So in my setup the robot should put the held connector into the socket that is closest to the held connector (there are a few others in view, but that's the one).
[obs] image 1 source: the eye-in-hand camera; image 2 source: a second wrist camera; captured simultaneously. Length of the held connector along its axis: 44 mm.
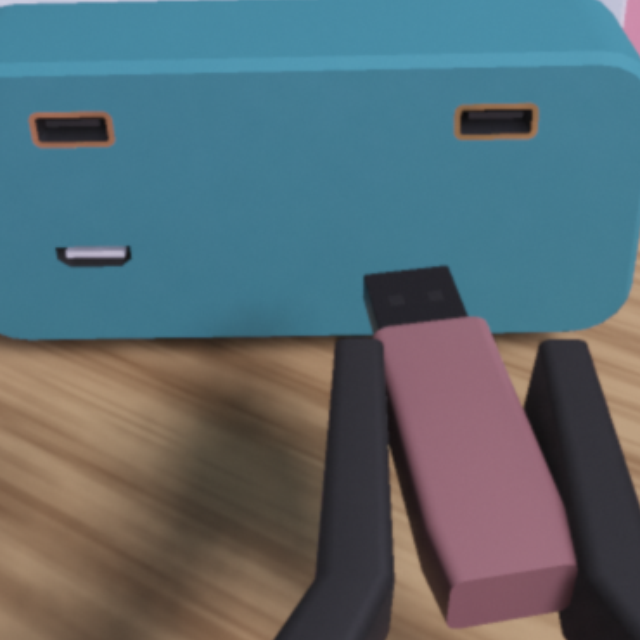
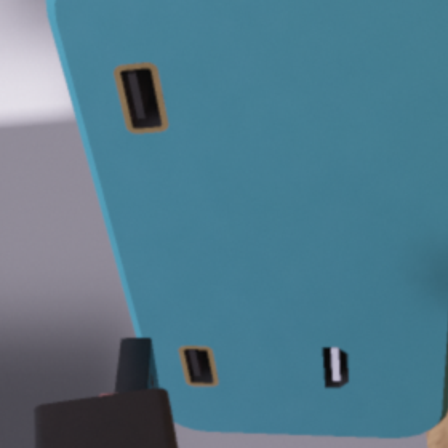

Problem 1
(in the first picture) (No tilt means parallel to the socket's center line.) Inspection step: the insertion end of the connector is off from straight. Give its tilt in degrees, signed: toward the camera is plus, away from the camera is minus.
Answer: 5°
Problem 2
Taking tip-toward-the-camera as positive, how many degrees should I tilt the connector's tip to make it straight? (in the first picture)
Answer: -5 degrees
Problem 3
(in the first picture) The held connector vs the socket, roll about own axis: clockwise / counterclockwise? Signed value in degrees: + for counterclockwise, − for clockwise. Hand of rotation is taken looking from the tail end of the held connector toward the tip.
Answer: -2
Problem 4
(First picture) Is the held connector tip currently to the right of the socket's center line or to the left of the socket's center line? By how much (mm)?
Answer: left, 18.5 mm
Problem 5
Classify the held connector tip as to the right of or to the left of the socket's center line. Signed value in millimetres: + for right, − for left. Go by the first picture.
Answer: -18.5
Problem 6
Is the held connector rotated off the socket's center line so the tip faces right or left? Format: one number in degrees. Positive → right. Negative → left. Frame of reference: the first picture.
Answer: -9
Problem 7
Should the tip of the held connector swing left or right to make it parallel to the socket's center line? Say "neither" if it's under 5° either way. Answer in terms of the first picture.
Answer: right
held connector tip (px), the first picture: (405, 280)
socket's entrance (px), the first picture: (496, 121)
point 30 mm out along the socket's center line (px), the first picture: (526, 226)
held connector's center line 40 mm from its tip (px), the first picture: (497, 553)
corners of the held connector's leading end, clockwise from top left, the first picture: (363, 273), (448, 263), (445, 287), (362, 297)
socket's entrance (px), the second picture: (141, 99)
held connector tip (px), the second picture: (141, 366)
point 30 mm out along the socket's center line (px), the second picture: (123, 225)
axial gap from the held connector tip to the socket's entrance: 41.1 mm
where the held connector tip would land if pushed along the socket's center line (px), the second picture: (161, 179)
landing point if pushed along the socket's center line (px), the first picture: (390, 125)
